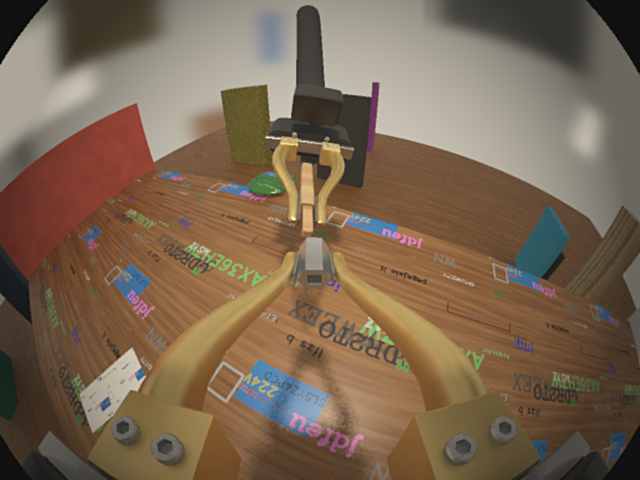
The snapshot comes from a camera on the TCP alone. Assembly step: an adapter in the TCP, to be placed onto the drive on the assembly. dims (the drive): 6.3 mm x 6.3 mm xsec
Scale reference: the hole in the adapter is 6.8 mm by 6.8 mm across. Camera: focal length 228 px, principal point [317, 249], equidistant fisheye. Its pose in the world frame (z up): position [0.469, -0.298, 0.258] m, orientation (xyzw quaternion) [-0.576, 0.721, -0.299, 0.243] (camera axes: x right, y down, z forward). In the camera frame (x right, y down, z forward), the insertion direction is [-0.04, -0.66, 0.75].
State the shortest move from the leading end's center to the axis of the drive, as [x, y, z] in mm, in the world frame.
[0.4, 3.7, -5.6]
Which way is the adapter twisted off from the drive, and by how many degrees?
Counterclockwise, 9°
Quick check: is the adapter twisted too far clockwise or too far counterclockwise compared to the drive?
counterclockwise
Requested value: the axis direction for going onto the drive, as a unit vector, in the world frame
[0.98, -0.18, -0.05]
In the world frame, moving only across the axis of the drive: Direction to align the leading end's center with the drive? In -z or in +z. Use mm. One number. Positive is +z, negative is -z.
-6
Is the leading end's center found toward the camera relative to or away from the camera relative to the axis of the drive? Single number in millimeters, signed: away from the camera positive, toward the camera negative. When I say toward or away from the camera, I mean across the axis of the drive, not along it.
-6
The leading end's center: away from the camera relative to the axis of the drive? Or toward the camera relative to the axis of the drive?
toward
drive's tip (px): [307, 234]
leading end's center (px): [314, 247]
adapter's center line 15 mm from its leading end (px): [314, 267]
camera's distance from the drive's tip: 14.0 cm
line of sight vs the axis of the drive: 38 deg
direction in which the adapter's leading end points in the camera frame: [-0.01, -0.67, 0.74]
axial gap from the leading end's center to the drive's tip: 19 mm
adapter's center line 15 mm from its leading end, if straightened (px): [315, 267]
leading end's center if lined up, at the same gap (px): [307, 255]
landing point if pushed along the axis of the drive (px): [313, 226]
